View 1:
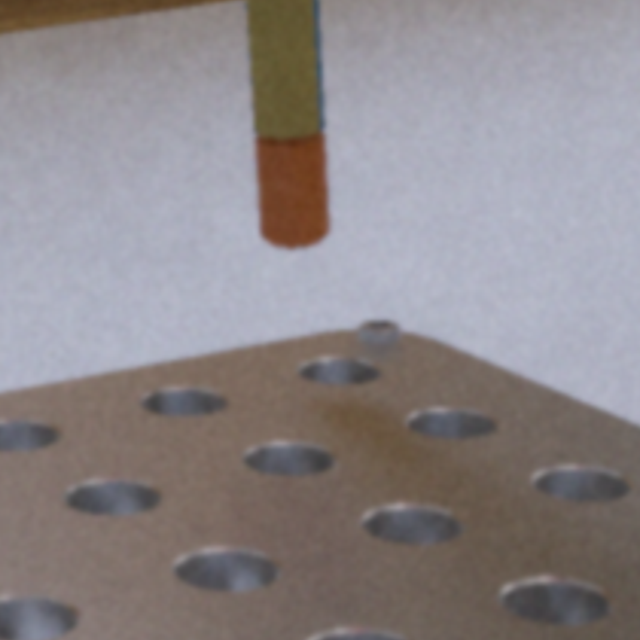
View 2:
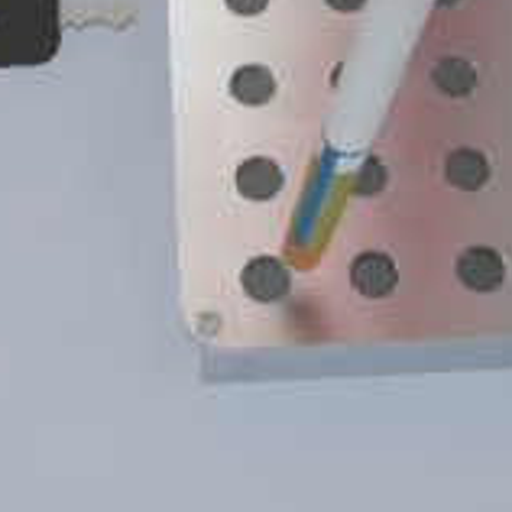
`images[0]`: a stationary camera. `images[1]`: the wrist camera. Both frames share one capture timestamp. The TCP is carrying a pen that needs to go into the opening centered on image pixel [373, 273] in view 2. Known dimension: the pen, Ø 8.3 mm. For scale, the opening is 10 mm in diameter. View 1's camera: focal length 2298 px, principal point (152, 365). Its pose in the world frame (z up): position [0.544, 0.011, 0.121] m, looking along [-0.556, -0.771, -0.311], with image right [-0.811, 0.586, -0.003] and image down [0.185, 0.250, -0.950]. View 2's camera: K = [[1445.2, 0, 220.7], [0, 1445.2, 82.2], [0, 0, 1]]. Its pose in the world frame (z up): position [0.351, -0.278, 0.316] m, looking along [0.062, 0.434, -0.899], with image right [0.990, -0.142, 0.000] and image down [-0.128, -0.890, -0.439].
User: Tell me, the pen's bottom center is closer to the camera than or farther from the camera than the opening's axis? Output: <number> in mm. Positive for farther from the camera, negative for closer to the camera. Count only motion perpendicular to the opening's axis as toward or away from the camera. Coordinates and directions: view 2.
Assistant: -5.2
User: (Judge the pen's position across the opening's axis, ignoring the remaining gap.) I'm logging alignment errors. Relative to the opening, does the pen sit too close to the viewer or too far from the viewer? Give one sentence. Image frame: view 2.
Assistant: It sits too close to the viewer.
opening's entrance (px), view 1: (184, 401)
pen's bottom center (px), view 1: (295, 241)
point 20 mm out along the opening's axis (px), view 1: (184, 233)
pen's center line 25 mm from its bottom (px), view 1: (283, 29)
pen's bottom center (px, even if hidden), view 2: (301, 252)
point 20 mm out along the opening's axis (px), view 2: (383, 240)
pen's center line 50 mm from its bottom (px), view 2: (340, 152)
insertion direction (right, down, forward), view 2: [0.00, 0.44, 0.90]
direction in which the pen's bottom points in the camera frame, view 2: [-0.08, 0.43, 0.90]
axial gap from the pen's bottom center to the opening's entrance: 16.8 mm
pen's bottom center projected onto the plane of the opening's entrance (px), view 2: (297, 280)
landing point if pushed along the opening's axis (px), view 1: (293, 377)
